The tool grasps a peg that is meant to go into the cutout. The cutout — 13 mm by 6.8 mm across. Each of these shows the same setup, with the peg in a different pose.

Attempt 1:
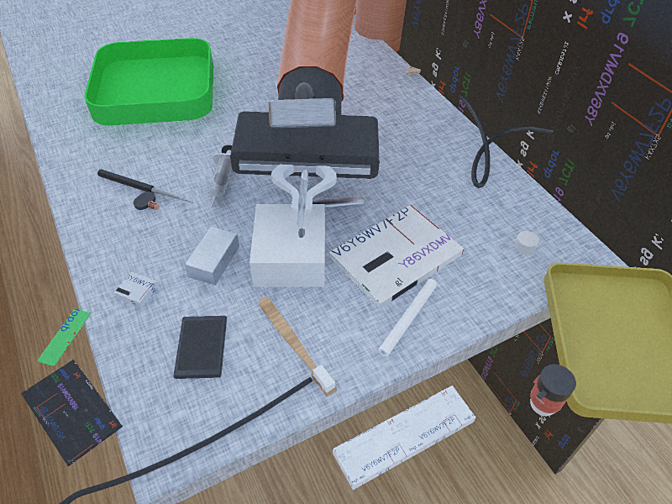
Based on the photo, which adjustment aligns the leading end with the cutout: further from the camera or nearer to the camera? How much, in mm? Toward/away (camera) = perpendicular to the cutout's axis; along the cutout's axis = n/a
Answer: Nearer, 4 mm

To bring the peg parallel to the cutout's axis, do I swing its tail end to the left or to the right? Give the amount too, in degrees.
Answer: Left, 6 deg

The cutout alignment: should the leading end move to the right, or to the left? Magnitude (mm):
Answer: Right, 1 mm

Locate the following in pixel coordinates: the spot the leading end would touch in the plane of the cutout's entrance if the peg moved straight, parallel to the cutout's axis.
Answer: (300, 229)

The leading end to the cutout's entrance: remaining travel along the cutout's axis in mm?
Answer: 10 mm

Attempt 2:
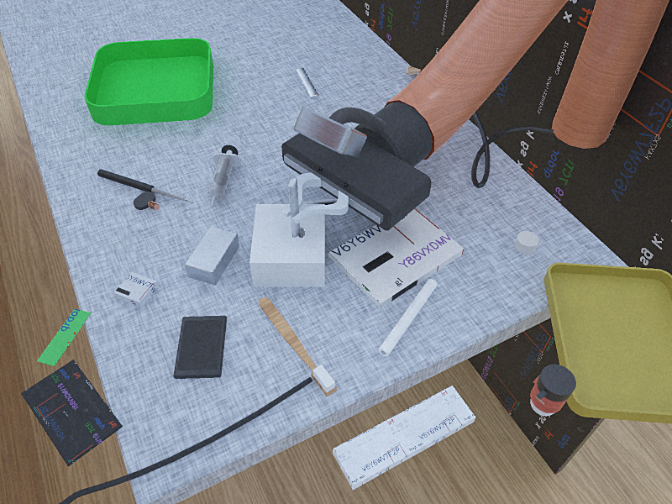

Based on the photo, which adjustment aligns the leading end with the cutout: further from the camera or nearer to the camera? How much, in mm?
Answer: Further, 1 mm

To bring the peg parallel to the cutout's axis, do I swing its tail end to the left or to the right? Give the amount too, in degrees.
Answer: 0 deg

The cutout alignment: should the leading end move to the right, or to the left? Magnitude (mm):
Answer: Right, 5 mm

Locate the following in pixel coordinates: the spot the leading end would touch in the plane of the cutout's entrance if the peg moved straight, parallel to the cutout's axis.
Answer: (296, 233)

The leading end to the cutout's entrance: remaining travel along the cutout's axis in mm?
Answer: 0 mm

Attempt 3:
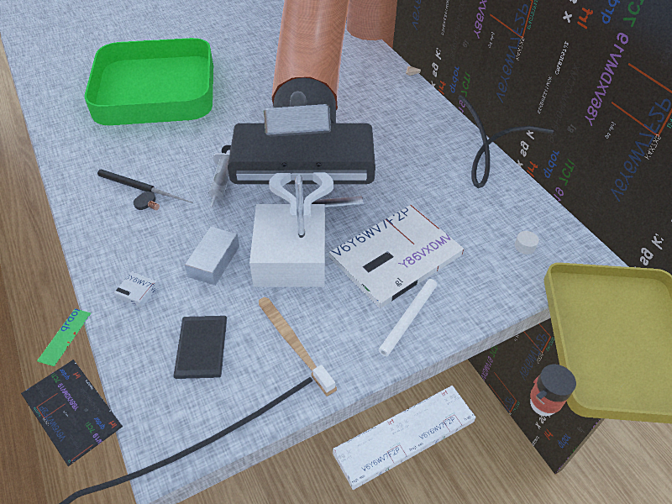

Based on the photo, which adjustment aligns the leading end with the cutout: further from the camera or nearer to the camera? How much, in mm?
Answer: 0 mm

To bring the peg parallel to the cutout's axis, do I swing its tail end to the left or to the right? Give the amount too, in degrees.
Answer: 0 deg

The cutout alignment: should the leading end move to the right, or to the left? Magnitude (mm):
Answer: 0 mm

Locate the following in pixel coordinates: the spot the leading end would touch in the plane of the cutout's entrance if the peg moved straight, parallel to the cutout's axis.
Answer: (301, 232)

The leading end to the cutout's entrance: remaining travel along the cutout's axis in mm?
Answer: 2 mm

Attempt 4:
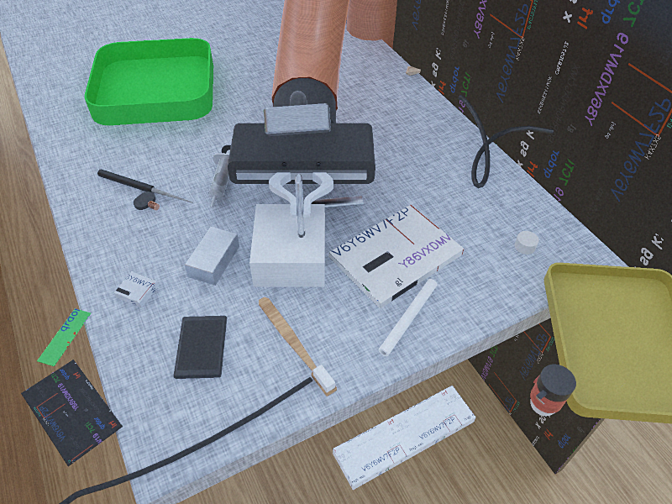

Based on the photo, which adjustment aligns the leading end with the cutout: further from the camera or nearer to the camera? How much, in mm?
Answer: 0 mm

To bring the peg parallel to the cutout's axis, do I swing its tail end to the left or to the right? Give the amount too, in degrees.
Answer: 0 deg

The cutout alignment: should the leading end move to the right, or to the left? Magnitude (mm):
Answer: 0 mm

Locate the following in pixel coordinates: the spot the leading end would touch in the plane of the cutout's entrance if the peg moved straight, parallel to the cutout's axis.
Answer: (301, 232)

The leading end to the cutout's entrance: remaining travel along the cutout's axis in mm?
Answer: 3 mm

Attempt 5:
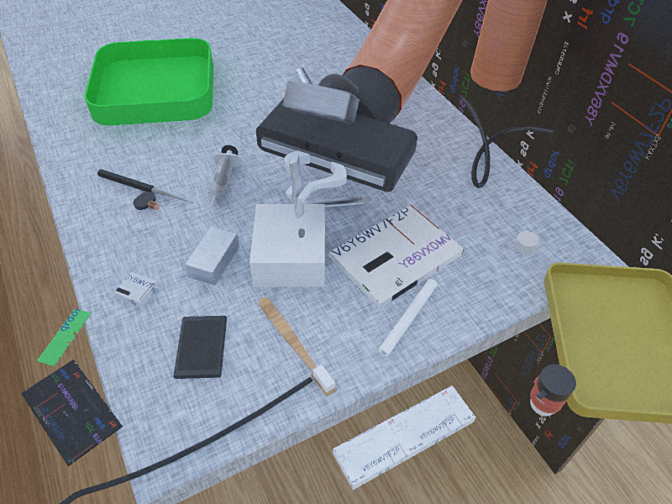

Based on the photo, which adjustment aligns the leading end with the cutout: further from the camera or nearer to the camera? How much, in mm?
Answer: Further, 3 mm

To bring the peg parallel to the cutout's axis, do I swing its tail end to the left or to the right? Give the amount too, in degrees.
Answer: Right, 2 deg

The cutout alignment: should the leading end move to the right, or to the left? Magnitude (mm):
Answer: Right, 1 mm

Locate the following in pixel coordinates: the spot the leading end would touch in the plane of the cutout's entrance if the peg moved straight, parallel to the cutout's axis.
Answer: (301, 234)

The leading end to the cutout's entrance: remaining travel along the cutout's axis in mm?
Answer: 29 mm

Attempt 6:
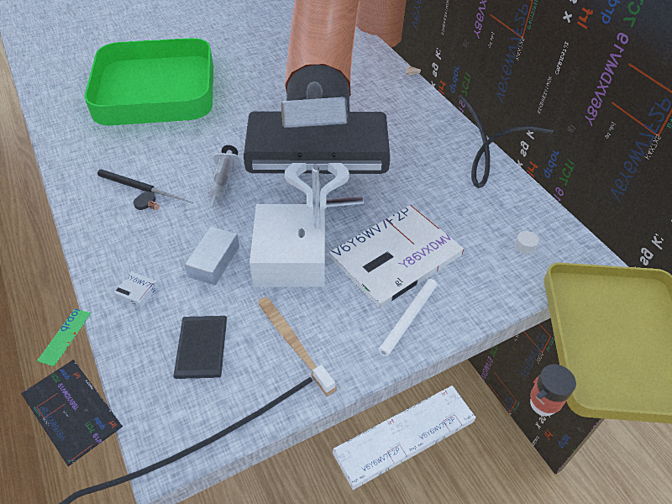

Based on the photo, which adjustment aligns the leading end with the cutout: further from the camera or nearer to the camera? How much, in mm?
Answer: Nearer, 6 mm

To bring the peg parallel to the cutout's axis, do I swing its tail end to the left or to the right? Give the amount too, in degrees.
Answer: 0 deg

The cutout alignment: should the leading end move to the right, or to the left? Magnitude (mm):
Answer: Left, 16 mm

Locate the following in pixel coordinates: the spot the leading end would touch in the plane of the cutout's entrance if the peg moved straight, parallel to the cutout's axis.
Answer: (317, 227)

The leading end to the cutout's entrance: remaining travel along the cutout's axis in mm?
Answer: 2 mm

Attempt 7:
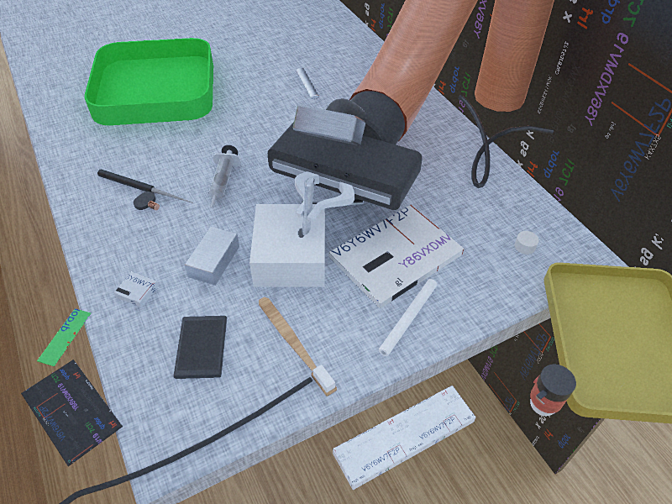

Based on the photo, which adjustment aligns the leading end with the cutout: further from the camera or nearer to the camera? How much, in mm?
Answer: Nearer, 1 mm

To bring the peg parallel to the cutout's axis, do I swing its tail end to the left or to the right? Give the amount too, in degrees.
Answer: Left, 5 deg

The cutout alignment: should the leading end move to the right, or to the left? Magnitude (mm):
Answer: Left, 5 mm

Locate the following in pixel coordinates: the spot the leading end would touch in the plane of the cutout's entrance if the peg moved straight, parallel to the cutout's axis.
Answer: (306, 231)

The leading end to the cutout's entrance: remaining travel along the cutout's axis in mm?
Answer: 0 mm

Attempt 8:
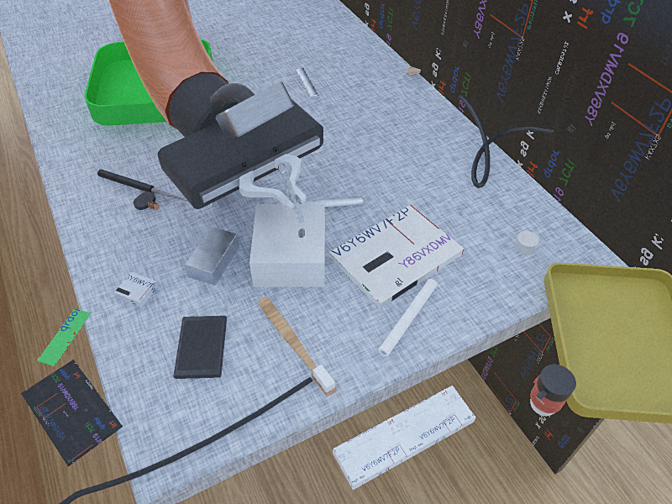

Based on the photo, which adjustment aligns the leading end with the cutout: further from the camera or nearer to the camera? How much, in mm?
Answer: Further, 10 mm

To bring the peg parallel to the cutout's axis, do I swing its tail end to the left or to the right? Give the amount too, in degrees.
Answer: Right, 11 deg

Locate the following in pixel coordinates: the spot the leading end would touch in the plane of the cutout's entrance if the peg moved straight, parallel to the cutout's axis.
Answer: (301, 240)

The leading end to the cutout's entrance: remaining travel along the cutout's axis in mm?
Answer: 30 mm
